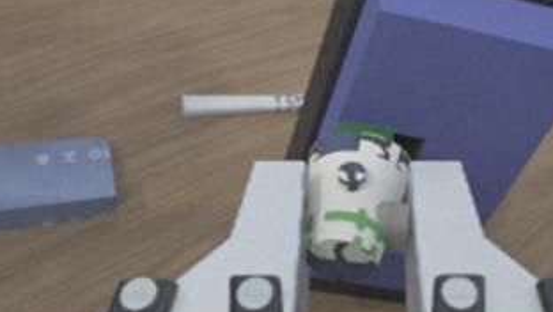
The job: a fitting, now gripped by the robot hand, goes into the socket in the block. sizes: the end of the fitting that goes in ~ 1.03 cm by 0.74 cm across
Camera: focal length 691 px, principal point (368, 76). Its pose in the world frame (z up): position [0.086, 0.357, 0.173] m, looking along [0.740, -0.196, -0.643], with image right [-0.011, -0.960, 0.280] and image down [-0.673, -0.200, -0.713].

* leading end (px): (365, 138)
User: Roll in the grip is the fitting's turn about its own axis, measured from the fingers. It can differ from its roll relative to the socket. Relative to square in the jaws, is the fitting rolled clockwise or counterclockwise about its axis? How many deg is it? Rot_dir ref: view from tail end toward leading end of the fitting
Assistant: 0 degrees
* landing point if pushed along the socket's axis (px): (365, 126)
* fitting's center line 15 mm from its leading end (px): (353, 197)
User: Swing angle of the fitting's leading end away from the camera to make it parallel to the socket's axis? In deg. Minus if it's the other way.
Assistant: -6
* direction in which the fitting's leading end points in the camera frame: [0.13, -0.59, 0.80]
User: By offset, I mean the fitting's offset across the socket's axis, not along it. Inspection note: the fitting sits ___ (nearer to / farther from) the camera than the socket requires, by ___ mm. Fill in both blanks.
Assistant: Nearer to, 6.8 mm
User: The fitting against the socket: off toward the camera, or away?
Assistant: toward the camera
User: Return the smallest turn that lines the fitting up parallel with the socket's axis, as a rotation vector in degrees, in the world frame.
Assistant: [0, -3, 9]
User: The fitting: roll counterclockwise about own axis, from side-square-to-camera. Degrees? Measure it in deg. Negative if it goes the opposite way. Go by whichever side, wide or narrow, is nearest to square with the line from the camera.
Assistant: 8
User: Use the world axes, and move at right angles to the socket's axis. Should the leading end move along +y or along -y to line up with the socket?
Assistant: -y
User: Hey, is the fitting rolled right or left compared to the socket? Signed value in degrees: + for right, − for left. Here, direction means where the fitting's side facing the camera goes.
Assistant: -16
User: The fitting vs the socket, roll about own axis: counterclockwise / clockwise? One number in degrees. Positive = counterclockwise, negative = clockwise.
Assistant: 16
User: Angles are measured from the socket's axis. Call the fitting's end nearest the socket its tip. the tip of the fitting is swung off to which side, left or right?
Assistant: right
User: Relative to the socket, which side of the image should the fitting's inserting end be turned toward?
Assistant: Left
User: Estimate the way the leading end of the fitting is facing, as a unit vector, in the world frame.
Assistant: [0.99, -0.16, -0.05]
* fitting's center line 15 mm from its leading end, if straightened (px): (366, 203)
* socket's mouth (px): (387, 149)
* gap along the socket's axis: 3.2 mm
